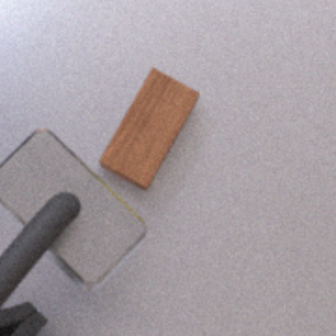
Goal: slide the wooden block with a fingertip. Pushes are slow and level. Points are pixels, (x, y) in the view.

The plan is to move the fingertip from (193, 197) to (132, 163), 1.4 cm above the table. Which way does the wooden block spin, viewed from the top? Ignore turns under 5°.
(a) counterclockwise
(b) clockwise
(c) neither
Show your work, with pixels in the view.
In the view, it goes mostly left.
The center of mass is at (149, 129).
The push's line passes below the center of mass.
Pushing left, below the center of mass, turns it clockwise.
Answer: b
